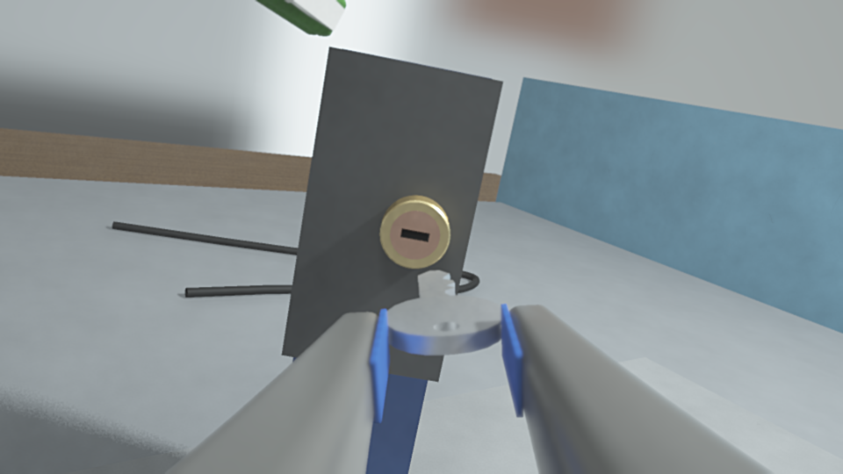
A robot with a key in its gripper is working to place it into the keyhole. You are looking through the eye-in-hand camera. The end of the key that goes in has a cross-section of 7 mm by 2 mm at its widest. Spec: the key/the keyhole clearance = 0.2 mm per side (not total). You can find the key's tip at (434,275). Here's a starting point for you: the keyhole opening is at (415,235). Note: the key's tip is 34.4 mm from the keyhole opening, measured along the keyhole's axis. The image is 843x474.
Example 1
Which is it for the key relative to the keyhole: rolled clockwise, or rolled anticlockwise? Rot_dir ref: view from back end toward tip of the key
anticlockwise

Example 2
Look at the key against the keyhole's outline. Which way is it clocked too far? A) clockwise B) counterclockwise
B

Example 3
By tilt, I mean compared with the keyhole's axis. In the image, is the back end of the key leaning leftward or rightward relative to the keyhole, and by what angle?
Rightward, 2°

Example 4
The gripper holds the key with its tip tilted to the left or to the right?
The tip is tilted to the left.

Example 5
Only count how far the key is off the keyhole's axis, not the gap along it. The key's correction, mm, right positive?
-4 mm

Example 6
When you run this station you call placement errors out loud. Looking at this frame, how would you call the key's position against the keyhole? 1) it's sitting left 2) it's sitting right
2

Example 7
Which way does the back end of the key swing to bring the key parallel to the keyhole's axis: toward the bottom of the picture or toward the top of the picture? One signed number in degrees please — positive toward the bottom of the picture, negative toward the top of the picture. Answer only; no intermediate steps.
+1

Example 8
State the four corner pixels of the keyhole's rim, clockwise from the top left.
(401,228), (430,233), (428,242), (400,237)

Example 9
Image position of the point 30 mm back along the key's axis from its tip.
(445,326)

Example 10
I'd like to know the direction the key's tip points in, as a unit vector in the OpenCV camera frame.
[-0.05, -0.21, 0.98]

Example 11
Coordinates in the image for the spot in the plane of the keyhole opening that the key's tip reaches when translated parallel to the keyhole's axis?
(431,235)
